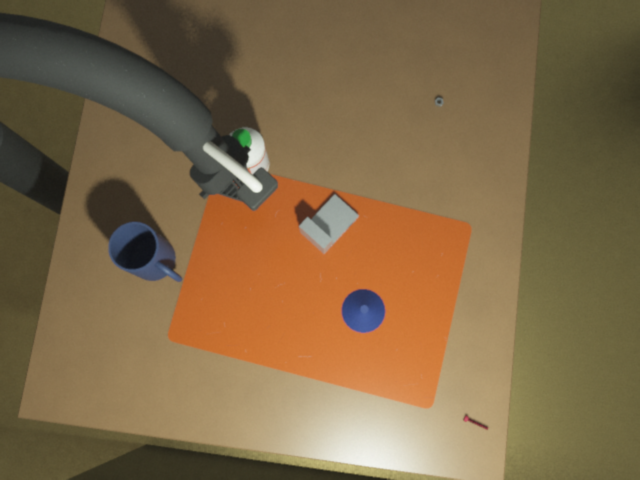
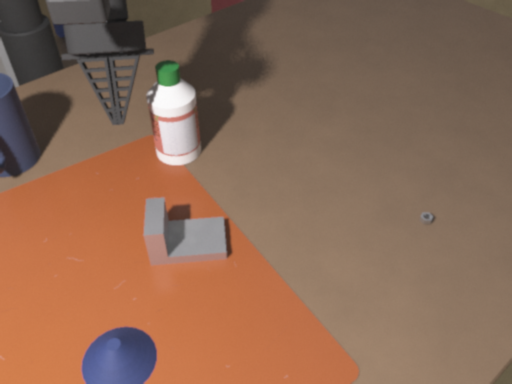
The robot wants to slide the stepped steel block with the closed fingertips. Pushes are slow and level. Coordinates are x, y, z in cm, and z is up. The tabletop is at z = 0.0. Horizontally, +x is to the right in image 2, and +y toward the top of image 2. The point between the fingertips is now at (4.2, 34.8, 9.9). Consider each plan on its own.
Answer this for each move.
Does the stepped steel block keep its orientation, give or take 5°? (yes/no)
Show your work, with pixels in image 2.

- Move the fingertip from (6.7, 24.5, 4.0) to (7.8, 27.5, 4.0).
Center of mass: (174, 235)
Path: (134, 227) to (148, 206)
Looking along the push, its line passes 3.4 cm left of the center of mass.
Pushing on the left turns it clockwise.
Answer: no

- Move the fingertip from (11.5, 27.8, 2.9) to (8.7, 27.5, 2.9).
Center of mass: (174, 235)
Path: (183, 211) to (158, 213)
Looking along the push, its line passes 2.4 cm right of the center of mass.
Pushing on the right turns it counterclockwise.
Answer: no
